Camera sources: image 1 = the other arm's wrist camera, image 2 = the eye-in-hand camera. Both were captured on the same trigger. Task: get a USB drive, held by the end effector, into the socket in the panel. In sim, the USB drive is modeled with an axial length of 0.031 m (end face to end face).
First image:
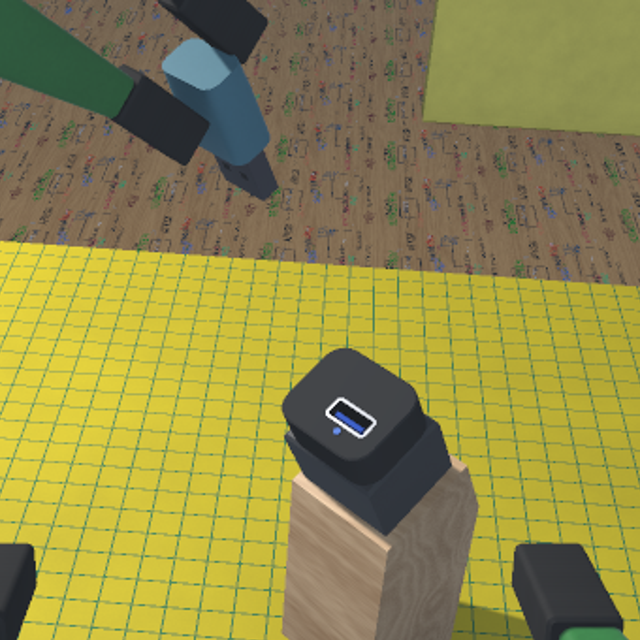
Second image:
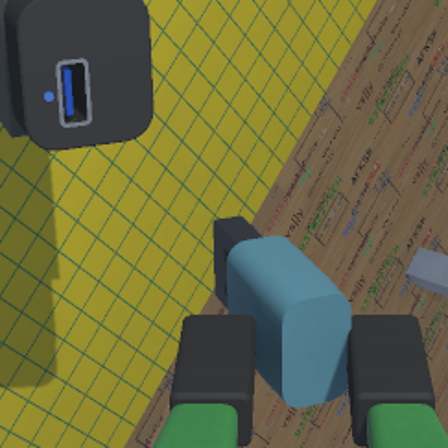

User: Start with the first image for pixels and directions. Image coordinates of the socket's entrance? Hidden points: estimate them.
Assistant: (350, 417)

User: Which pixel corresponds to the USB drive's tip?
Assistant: (251, 183)

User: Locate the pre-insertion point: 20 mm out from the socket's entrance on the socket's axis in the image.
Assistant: (332, 374)

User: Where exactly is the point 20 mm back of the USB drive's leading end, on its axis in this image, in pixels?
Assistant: (219, 109)

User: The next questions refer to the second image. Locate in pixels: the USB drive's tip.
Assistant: (227, 255)

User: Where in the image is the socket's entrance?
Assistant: (74, 93)

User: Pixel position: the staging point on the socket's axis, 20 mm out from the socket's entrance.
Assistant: (100, 121)

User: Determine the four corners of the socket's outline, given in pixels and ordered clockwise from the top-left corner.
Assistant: (59, 65), (84, 62), (87, 120), (64, 123)

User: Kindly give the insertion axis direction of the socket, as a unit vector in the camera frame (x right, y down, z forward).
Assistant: [-0.40, -0.35, 0.85]

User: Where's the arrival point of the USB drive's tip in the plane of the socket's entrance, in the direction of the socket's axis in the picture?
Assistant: (74, 93)

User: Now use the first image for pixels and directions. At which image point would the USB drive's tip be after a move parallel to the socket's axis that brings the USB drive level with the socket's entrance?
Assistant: (350, 417)

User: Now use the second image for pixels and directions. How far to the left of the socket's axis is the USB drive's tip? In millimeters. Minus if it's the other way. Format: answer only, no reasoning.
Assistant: 0.0

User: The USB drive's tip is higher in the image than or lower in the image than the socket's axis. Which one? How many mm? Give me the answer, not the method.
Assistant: 0.0 mm
